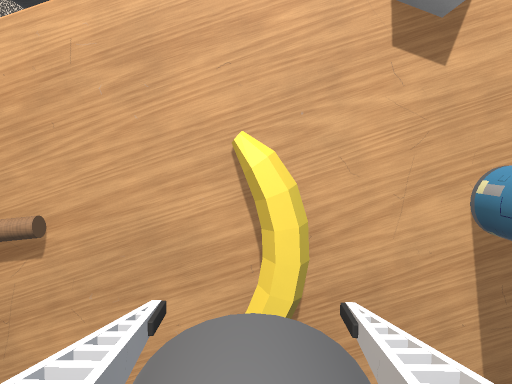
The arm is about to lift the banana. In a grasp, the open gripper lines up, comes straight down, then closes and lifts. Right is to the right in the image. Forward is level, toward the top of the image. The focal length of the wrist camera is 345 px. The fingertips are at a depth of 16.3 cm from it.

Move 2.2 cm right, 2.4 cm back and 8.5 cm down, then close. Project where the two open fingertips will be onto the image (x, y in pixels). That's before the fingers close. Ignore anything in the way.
(227, 289) and (340, 290)

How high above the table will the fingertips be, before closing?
1.1 cm

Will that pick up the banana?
Yes.

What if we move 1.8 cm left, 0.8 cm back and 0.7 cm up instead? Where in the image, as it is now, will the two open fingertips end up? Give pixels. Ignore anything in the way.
(123, 330) and (303, 332)

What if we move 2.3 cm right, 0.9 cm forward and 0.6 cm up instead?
(214, 293) and (394, 295)
